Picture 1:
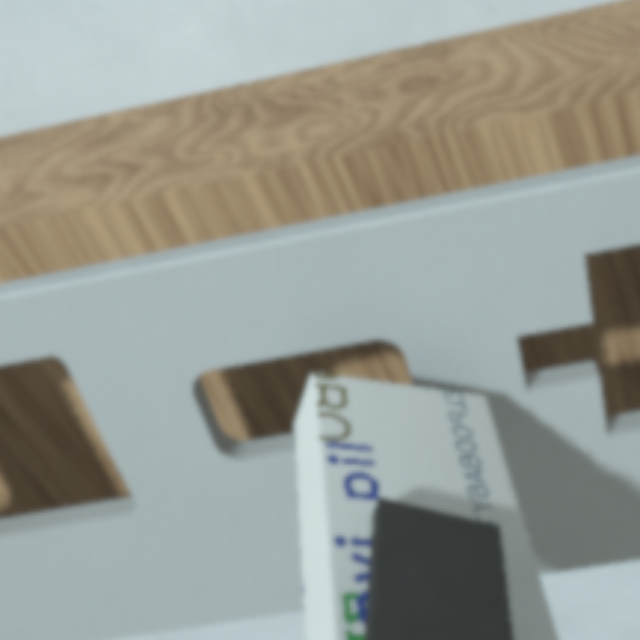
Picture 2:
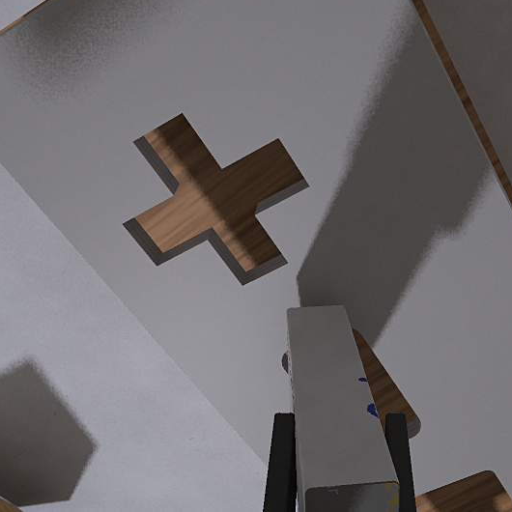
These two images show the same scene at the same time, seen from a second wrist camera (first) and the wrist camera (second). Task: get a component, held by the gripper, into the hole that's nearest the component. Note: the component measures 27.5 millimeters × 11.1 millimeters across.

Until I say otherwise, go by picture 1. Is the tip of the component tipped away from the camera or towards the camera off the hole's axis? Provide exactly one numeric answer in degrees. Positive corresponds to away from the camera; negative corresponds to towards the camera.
-9
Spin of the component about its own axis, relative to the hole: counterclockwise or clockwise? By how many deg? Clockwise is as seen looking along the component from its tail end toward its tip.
30° clockwise
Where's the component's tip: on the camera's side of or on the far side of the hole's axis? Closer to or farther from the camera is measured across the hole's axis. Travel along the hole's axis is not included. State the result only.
camera's side
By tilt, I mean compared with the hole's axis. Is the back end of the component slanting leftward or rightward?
It slants rightward.
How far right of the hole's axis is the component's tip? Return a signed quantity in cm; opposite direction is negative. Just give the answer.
1.32
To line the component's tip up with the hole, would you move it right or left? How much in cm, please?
1.32 cm left
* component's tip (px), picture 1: (391, 410)
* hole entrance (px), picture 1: (306, 402)
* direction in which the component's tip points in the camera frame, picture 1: [-0.15, -0.63, 0.76]
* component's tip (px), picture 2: (317, 371)
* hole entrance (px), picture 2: (353, 395)
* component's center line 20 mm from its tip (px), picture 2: (327, 429)
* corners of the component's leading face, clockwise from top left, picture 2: (286, 307), (345, 304), (345, 429), (290, 433)
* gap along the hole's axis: 0.67 cm
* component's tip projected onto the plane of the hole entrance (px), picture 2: (318, 349)
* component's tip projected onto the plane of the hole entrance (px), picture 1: (393, 385)
